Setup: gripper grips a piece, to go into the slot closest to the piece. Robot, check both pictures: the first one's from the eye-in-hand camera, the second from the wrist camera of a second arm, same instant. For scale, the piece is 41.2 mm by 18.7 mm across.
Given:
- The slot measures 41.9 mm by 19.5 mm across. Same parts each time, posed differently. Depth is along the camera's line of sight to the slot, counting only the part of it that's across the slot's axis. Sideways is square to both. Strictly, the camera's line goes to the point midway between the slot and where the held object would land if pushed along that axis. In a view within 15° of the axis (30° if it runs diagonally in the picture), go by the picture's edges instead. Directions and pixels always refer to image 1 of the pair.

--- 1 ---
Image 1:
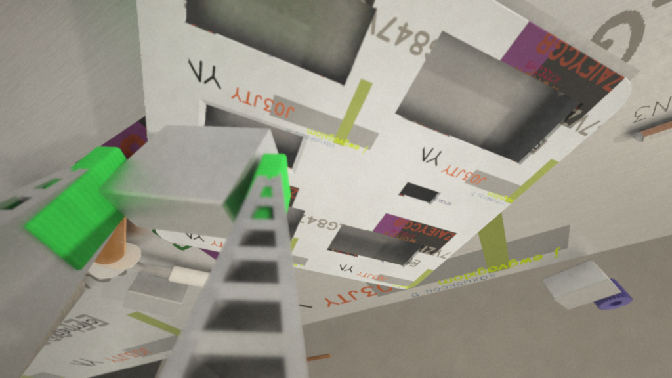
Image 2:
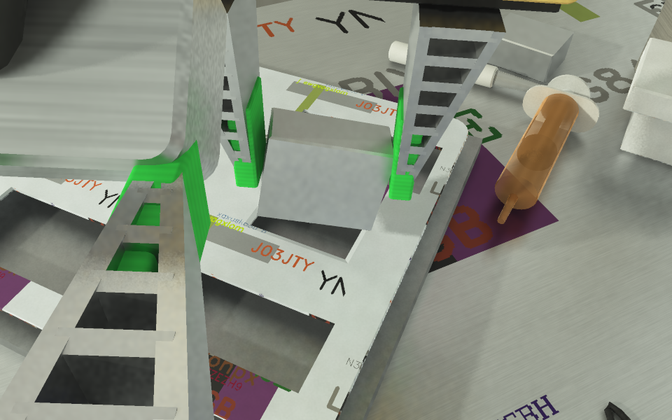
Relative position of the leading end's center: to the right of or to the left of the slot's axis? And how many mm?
left, 7.5 mm
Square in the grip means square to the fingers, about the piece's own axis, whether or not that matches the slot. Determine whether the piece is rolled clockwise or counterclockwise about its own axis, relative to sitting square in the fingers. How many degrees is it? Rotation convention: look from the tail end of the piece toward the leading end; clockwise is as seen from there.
counterclockwise, 7°
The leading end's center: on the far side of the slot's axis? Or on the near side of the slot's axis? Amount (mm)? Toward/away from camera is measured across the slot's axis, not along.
near side, 4.0 mm
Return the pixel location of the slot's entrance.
(252, 140)
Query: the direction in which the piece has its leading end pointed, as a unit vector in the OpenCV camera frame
[0.19, -0.73, 0.66]
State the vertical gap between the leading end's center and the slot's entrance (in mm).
17.3 mm

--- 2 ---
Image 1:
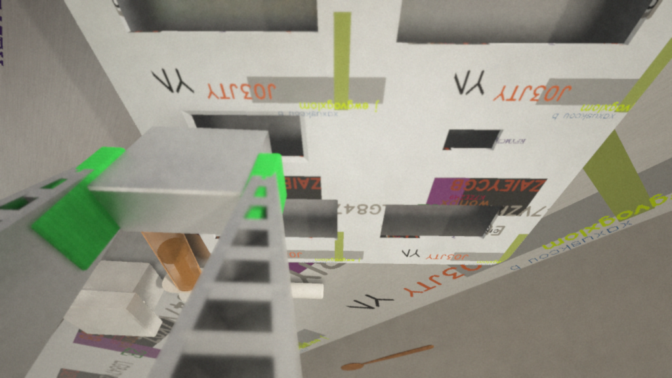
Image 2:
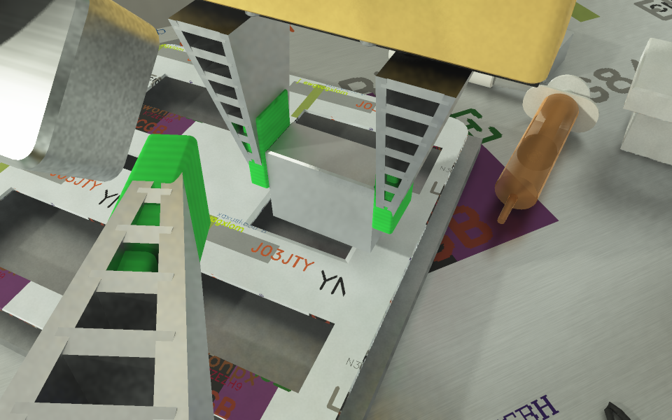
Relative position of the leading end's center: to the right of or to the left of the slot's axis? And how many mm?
left, 8.0 mm
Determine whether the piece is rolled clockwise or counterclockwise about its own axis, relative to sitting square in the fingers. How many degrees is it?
0°
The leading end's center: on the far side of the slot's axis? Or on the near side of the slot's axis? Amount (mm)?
far side, 6.8 mm
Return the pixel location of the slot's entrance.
(249, 138)
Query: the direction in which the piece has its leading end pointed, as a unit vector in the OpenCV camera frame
[0.02, -0.68, 0.74]
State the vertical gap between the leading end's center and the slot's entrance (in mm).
7.0 mm
